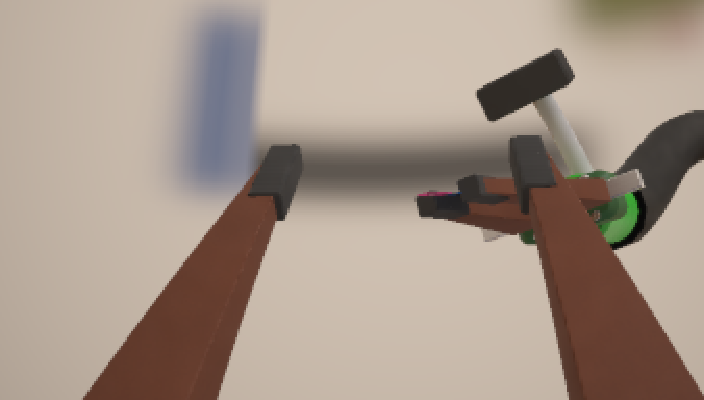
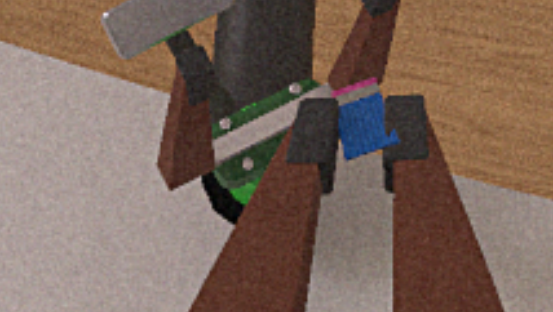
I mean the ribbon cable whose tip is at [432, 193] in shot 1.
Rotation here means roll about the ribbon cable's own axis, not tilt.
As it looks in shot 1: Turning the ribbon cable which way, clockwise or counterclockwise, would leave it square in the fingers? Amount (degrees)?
counterclockwise, 15°

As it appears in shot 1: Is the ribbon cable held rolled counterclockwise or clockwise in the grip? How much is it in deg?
clockwise, 15°
